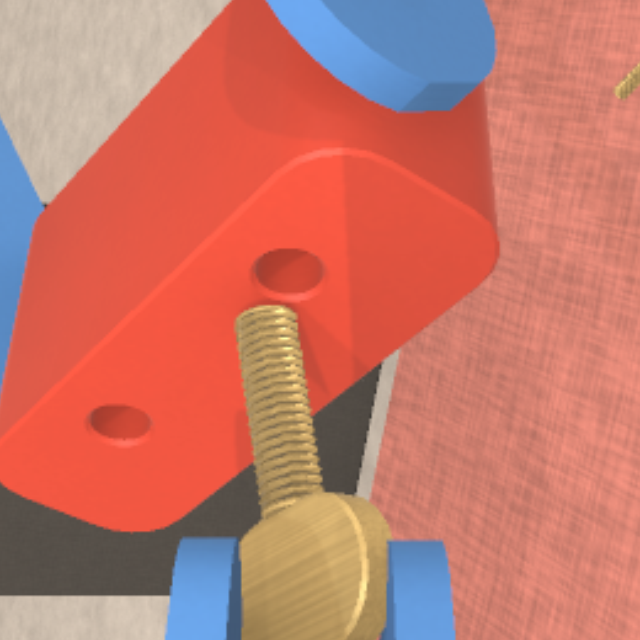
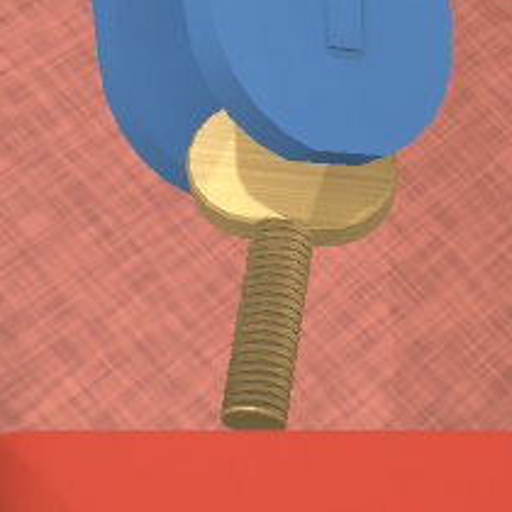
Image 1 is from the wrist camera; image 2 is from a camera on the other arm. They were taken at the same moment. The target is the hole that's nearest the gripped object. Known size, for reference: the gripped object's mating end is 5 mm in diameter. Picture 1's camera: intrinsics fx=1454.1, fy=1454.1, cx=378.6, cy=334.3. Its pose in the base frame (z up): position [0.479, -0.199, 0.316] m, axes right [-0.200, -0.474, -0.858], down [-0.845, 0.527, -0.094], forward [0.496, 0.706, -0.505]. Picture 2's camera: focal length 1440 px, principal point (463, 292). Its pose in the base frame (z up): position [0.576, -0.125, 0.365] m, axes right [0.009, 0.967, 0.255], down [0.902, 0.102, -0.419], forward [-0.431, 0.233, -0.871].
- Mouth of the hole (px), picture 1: (289, 275)
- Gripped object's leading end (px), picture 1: (264, 318)
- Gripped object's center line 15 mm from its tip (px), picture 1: (292, 497)
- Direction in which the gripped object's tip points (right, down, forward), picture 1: [-0.17, -0.89, 0.42]
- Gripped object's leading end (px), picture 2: (252, 423)
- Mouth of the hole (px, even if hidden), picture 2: (194, 439)
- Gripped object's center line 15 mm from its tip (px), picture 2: (281, 244)
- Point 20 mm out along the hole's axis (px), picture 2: (202, 170)
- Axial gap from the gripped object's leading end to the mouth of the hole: 1.2 mm
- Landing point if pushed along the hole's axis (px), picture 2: (252, 440)
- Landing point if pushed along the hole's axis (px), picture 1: (265, 306)
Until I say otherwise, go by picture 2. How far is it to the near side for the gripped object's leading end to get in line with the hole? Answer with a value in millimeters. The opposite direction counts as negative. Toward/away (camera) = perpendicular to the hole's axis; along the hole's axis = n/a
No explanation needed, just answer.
+0.3
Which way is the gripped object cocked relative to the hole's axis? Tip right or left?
Left
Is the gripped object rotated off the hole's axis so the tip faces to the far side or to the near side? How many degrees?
16° to the near side
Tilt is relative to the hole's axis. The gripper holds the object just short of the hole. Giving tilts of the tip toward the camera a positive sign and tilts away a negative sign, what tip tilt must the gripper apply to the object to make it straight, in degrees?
-16°
